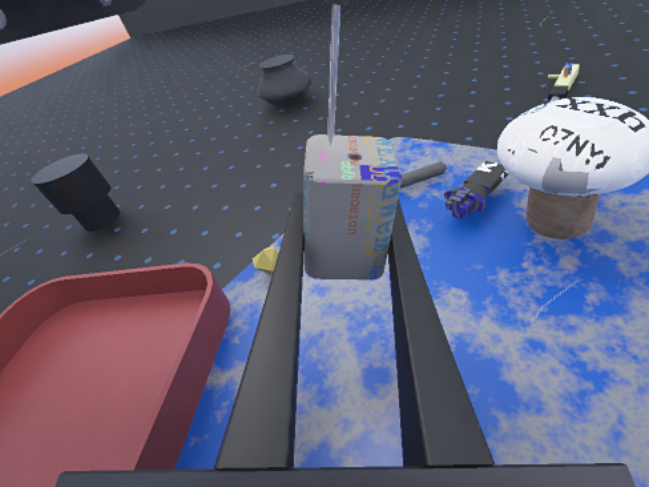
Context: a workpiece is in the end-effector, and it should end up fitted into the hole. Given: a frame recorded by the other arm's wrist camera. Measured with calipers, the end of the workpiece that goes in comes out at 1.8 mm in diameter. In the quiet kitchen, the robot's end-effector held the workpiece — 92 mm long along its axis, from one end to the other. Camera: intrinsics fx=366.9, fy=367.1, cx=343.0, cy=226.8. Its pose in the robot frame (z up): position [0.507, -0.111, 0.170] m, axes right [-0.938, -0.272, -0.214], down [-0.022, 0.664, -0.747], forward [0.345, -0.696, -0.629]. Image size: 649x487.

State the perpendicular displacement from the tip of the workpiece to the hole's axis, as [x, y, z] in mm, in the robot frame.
[-6.8, -0.7, -1.9]
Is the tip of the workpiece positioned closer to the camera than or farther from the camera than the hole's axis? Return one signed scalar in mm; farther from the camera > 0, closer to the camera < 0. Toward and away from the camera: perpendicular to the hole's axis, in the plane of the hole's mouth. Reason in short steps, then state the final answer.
Leading end at (330, 144), hole at (355, 156)
Gap along the axis ≈ 2.4 mm
Pushed straight in, it lands at (330, 152)
Its miss has a component of 1.8 px farther from the camera
Scale that way ≈ 1.75 px/mm
Offset = 1.8 / 1.75 = 1.0 mm
Answer: +1.0
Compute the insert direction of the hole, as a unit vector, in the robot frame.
[0.26, 0.08, -0.96]
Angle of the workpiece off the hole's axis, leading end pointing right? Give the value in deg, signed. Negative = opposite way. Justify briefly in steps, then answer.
Leading end at (330, 144)
30 mm back along its center line: (335, 22)
If it were straight, that would be at (335, 22)
The difference has a component of 0.0 px right
At about 4.49 px/mm, that's 0.0 / 4.49 = 0.0 mm
Its rear end leans asin(0.0 / 30) = 0° that way
Answer: 0
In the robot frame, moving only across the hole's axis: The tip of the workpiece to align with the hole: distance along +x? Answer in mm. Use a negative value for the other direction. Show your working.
Move right ≈ 7.1 mm, along [-0.93, -0.24, -0.27]
Move farther from the camera ≈ -1.0 mm, along [0.25, -0.97, -0.01]
x: 7.1 × -0.93 + -1.0 × 0.25 = -6.9 mm
Answer: -6.9
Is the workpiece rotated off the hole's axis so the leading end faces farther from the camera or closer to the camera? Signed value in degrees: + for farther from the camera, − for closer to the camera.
0
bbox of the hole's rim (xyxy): [348, 152, 362, 159]
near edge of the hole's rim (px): (355, 159)
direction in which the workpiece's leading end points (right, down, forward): [-0.06, 0.77, 0.64]
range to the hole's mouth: 10.4 cm
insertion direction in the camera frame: [-0.06, 0.77, 0.64]
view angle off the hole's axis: 61°
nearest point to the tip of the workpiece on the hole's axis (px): (356, 148)
